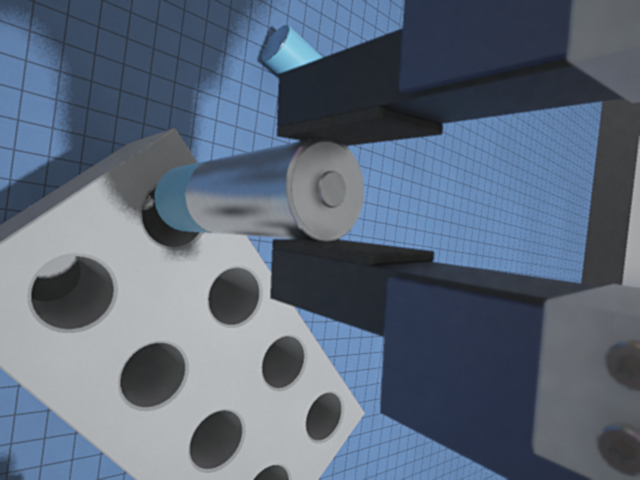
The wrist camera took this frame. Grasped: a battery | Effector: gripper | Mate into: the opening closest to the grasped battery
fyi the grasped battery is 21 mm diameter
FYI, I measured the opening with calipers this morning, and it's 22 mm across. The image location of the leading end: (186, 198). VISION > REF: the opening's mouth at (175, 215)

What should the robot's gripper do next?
Move the battery 5.4 mm toward the bottom of the picture and 1.1 mm to the near side. Then push it straight in.
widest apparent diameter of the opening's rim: 65 px
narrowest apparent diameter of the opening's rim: 63 px
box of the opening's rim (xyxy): [142, 182, 205, 247]
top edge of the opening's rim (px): (175, 182)
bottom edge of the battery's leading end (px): (186, 231)
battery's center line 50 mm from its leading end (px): (273, 193)
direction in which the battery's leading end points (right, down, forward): [-0.64, -0.05, 0.77]
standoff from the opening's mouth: 6.4 mm
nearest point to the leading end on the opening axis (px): (183, 215)
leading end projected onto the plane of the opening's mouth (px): (178, 199)
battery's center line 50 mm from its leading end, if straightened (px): (273, 197)
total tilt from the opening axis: 1°
